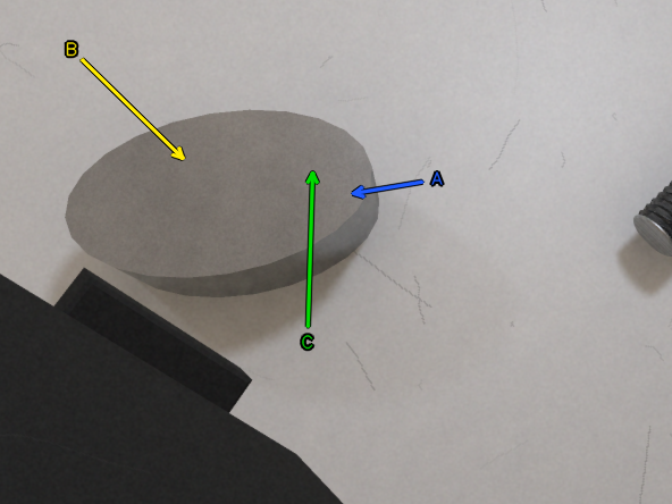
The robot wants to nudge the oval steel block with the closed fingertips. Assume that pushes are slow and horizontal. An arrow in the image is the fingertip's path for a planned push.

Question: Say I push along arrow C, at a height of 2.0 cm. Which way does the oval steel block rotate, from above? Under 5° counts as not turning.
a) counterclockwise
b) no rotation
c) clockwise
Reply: a
